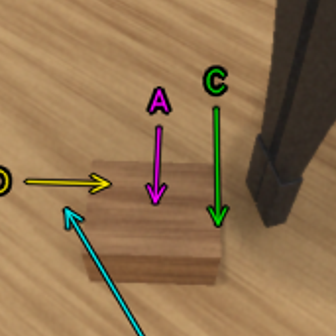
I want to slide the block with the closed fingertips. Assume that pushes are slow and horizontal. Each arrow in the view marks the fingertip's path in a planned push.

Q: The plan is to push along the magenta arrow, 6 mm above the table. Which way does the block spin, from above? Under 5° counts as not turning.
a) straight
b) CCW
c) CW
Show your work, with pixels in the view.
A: The push goes from (158, 127) to (155, 201).
In the view, it goes mostly down.
The center of mass is at (153, 223). Projected to the push's height, it's at (154, 230).
The push's line passes through the center of mass.
Pushing down, through the center of mass, slides it with almost no turn.
Answer: a
